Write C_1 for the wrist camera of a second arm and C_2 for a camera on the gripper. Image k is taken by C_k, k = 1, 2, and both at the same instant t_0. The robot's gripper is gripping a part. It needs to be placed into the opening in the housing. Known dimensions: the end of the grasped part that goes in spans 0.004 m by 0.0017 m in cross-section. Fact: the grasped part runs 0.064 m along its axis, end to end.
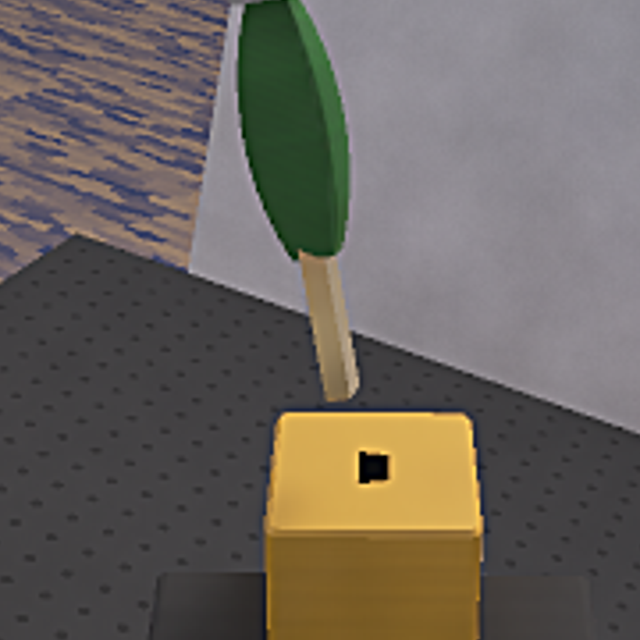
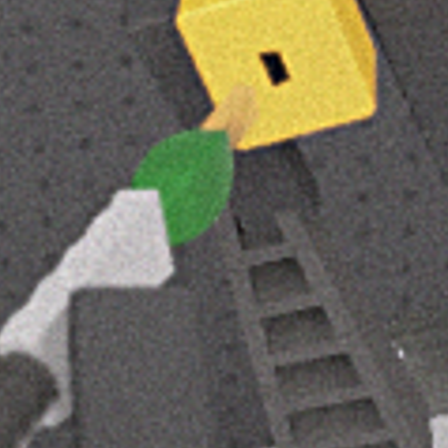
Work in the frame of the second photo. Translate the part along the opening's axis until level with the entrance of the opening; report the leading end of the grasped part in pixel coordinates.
(253, 69)

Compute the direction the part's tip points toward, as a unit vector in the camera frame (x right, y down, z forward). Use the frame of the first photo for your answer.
[0.18, 0.95, 0.26]

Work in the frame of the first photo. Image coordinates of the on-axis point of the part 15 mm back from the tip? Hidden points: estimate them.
(305, 187)

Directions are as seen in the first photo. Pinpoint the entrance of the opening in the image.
(373, 467)

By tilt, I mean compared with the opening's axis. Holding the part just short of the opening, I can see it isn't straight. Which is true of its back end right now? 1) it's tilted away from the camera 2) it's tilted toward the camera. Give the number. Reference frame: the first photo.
1

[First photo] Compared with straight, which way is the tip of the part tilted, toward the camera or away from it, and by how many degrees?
Toward the camera, 13°

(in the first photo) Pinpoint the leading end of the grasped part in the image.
(343, 393)

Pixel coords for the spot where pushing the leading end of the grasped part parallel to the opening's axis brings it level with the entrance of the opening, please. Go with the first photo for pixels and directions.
(344, 464)

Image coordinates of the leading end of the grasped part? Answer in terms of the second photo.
(249, 101)

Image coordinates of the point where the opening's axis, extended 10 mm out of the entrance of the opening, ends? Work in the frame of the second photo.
(269, 122)

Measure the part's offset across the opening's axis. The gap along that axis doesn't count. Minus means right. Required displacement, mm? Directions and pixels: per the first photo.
-2.2 mm

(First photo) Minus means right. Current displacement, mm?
2.2 mm

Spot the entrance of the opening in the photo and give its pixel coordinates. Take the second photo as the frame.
(275, 67)

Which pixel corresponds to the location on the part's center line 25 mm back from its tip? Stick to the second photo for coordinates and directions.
(158, 215)

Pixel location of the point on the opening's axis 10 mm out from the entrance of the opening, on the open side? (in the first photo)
(374, 344)
